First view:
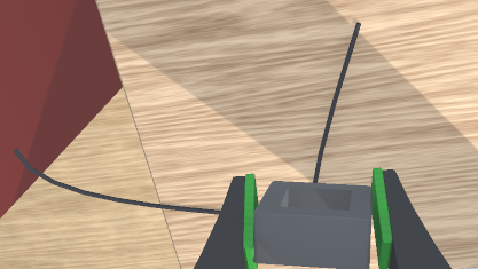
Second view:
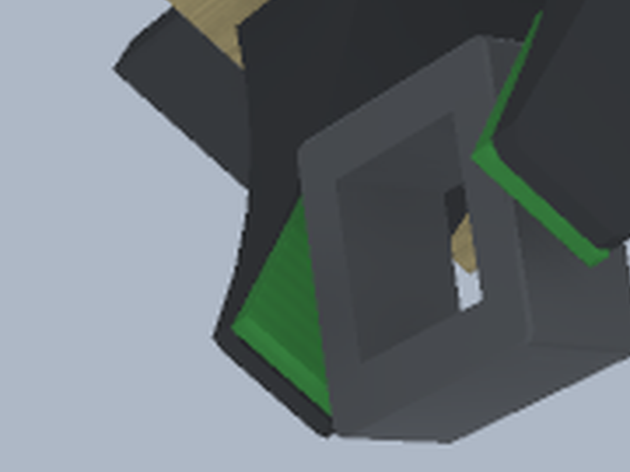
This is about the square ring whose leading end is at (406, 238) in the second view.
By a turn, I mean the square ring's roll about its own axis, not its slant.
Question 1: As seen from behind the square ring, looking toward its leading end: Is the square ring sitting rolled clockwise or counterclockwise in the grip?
Counterclockwise

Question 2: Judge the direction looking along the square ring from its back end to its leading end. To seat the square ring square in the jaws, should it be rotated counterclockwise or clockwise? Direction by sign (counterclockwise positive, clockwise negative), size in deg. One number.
-7.0

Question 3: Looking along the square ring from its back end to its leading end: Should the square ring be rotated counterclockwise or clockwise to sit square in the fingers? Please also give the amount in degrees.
7.0 degrees clockwise
